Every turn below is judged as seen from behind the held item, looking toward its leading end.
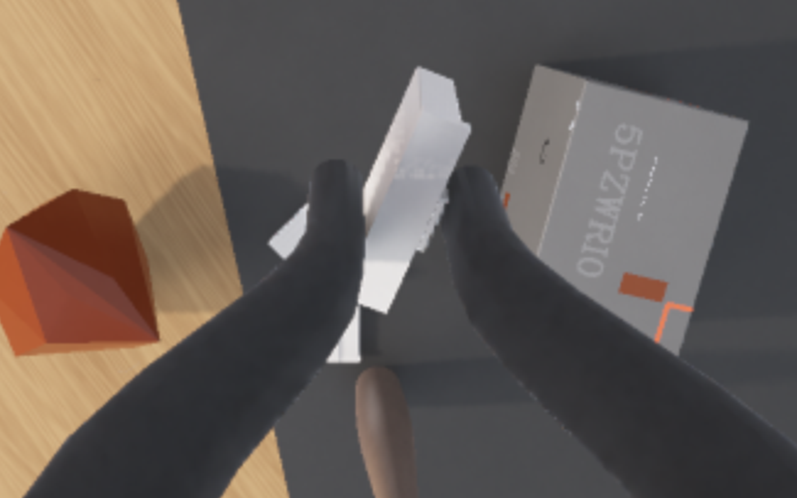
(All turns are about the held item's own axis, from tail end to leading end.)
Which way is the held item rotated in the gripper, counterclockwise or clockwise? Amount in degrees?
19 degrees clockwise
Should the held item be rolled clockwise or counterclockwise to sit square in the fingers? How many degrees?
19 degrees counterclockwise
